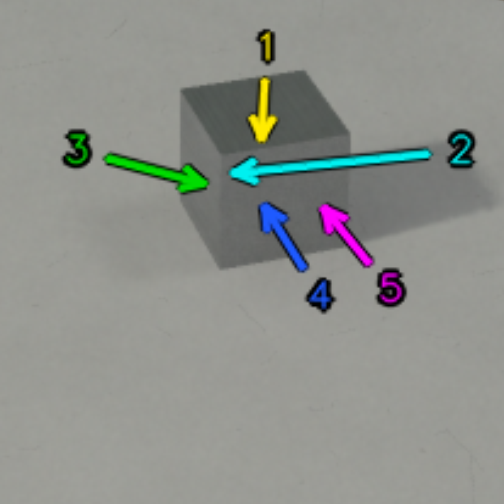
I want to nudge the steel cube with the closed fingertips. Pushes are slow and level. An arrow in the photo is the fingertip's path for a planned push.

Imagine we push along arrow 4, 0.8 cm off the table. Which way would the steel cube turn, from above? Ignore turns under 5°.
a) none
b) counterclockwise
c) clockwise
a
